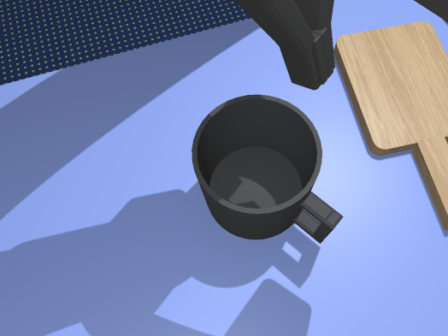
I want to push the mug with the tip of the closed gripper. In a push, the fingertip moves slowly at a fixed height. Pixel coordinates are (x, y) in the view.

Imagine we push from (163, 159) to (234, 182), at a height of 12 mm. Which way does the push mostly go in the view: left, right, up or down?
right

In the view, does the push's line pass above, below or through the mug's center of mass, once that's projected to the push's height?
Through it

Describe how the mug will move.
It slides along with almost no turn.
